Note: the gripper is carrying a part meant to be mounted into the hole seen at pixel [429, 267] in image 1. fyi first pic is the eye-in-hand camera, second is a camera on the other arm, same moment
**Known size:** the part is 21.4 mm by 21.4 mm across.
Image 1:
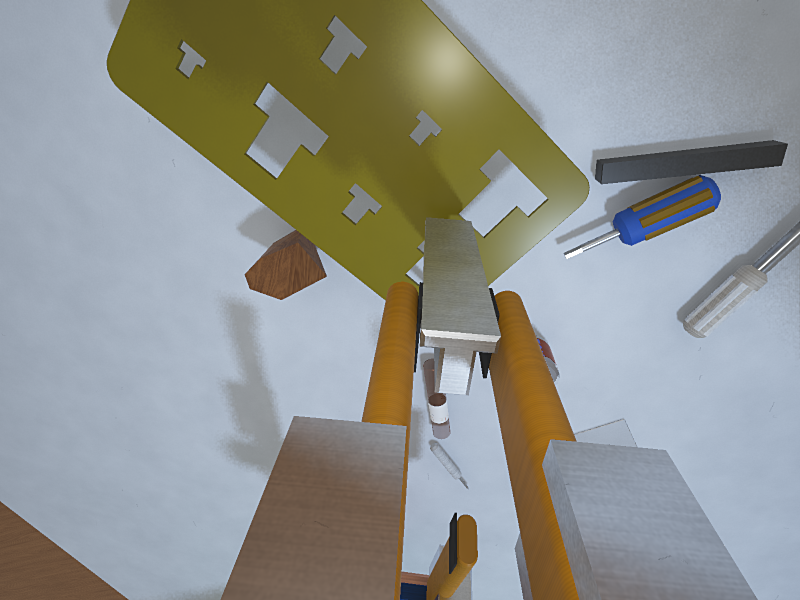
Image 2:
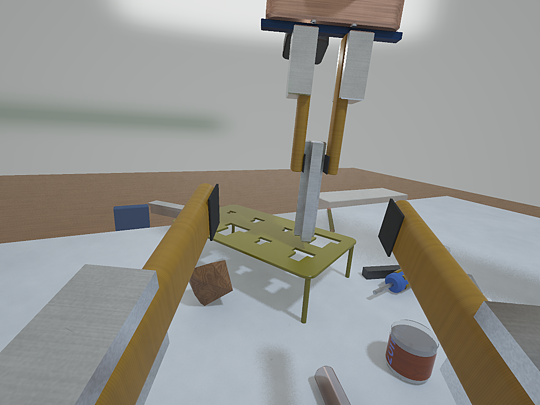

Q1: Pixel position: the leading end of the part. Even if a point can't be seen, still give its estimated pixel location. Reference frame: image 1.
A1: (446, 239)
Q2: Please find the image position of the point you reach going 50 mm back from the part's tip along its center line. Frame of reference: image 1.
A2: (449, 285)
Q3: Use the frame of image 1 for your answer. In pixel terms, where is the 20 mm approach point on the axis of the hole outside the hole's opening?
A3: (427, 284)
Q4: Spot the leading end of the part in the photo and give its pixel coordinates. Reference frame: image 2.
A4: (304, 238)
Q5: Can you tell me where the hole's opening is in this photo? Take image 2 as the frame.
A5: (299, 254)
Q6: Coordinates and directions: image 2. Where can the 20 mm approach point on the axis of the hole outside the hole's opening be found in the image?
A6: (301, 236)
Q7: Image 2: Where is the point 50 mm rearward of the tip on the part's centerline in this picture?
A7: (310, 192)
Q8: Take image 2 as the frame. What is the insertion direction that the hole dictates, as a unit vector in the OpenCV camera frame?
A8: [-0.05, 0.96, 0.27]
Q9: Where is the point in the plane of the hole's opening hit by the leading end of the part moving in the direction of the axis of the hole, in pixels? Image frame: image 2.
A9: (303, 246)
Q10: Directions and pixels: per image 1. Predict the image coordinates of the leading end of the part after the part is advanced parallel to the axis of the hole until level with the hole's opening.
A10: (446, 232)
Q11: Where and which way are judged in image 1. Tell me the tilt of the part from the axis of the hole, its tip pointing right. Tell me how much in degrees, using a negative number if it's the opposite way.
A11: -2
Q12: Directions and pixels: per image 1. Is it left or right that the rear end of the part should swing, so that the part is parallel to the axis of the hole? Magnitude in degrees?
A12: Left, 2°
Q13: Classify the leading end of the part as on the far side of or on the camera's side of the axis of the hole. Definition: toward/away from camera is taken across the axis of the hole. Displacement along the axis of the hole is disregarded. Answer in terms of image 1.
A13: Camera's side
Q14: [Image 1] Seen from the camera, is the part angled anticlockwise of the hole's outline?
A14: Yes
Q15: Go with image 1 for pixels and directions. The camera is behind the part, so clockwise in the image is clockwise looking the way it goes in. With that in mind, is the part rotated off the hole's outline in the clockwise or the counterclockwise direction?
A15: It's rotated off in the counterclockwise direction.
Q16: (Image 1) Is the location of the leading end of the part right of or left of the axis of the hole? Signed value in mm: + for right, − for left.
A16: +7.8
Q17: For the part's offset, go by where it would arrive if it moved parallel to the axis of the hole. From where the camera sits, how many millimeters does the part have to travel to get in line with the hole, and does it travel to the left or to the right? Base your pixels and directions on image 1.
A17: 7.8 mm, to the left
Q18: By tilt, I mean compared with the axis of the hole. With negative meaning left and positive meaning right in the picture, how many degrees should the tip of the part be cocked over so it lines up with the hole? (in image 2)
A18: 2°
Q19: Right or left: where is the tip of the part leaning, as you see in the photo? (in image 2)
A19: left
